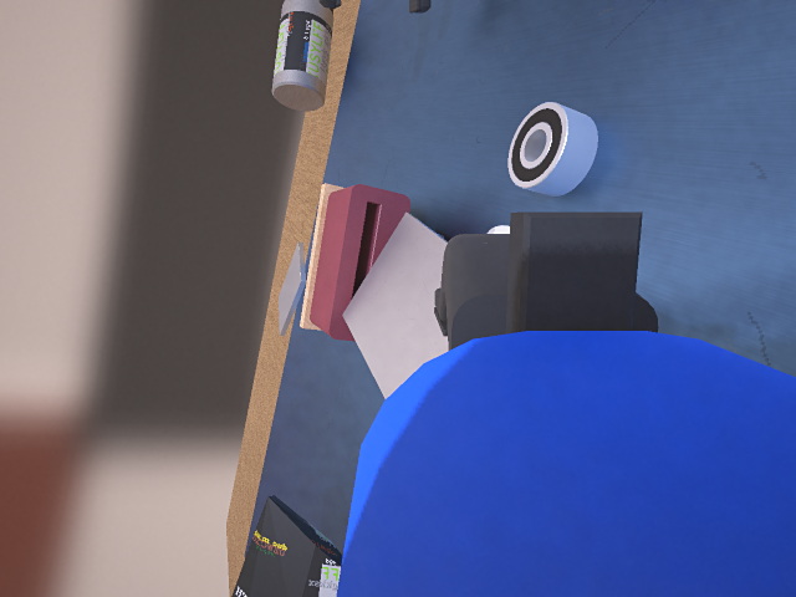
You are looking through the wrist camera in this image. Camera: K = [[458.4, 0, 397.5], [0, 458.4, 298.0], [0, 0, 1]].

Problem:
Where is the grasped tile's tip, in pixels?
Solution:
x=377, y=267

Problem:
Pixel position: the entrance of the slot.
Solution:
x=364, y=263

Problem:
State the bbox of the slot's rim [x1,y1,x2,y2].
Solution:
[348, 201, 380, 323]

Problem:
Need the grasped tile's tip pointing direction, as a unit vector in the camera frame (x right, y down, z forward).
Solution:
[-0.34, -0.43, 0.84]

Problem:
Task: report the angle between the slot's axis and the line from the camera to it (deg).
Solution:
20

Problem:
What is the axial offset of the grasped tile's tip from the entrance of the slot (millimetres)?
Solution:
9.9

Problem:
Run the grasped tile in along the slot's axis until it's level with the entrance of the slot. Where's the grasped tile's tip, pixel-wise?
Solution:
x=370, y=265

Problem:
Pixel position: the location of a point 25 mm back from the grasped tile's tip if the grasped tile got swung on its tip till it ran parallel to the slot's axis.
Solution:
x=399, y=270

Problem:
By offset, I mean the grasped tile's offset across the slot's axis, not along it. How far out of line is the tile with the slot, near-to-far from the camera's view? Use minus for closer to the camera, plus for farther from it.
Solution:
+3.3 mm

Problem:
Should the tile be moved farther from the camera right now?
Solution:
No

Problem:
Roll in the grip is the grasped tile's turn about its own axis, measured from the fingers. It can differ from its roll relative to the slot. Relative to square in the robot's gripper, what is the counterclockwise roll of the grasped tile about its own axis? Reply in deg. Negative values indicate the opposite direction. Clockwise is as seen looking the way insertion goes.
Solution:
-28

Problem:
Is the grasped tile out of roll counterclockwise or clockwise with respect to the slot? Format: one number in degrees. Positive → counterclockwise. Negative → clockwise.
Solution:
-17

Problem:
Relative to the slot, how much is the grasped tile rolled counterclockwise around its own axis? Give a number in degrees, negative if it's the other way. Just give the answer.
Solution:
-17

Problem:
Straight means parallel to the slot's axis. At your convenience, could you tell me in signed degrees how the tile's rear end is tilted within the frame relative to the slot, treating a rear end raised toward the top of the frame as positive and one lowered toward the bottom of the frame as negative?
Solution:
-18°

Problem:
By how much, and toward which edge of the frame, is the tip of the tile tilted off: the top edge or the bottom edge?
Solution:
18° toward the top edge
